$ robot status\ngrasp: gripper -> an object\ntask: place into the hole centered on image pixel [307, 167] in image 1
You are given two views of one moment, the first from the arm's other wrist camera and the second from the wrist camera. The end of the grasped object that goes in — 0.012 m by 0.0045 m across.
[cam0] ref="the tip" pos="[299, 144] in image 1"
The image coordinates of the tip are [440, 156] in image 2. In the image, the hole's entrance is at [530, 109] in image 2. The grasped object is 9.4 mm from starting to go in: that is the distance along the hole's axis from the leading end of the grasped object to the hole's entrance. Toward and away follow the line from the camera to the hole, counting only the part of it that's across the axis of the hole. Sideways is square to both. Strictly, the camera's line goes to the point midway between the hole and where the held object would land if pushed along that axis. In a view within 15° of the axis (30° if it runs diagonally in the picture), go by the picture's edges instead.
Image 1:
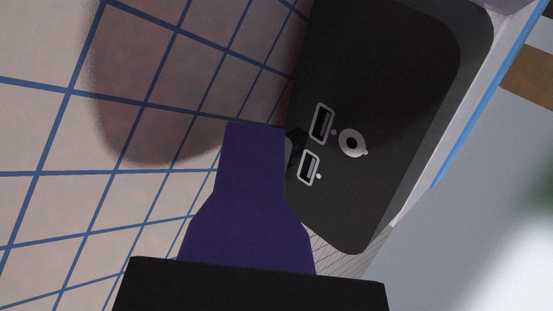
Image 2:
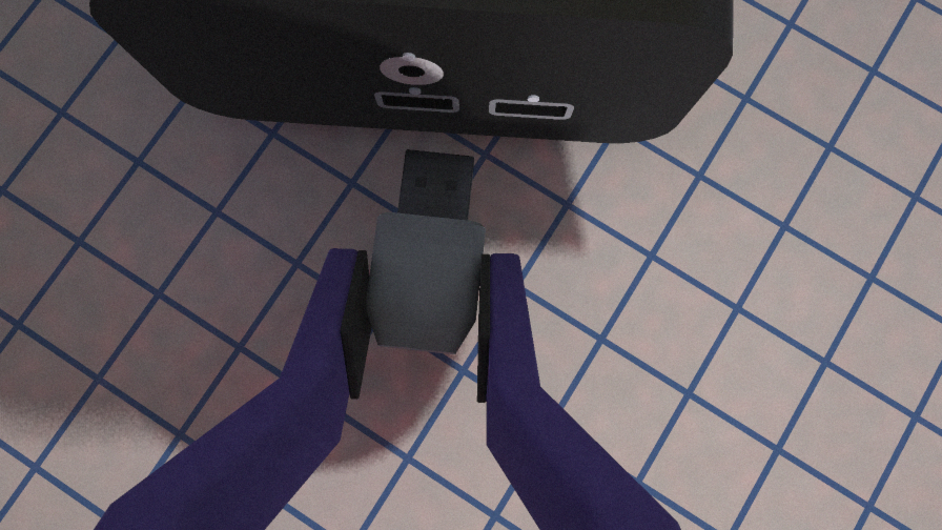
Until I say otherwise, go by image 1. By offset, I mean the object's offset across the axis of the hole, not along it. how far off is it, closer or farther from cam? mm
closer, 13 mm
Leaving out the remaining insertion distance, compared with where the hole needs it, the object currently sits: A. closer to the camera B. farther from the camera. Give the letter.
A
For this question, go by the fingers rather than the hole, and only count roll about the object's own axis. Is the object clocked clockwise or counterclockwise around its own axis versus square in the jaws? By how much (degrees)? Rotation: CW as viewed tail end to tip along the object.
0 degrees
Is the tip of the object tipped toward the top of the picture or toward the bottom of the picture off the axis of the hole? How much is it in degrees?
0 degrees
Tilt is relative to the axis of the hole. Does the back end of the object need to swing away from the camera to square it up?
Yes
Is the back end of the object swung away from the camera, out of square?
No
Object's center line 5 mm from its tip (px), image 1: [290, 149]
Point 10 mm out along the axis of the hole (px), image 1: [291, 179]
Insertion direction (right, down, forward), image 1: [0.64, -0.39, 0.66]
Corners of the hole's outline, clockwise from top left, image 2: [496, 101], [567, 106], [563, 117], [494, 112]
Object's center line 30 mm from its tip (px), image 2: [419, 325]
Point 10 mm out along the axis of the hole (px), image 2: [527, 163]
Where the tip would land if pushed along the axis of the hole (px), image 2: [444, 105]
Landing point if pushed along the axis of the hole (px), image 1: [316, 134]
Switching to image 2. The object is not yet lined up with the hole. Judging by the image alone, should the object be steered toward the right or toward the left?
Toward the right
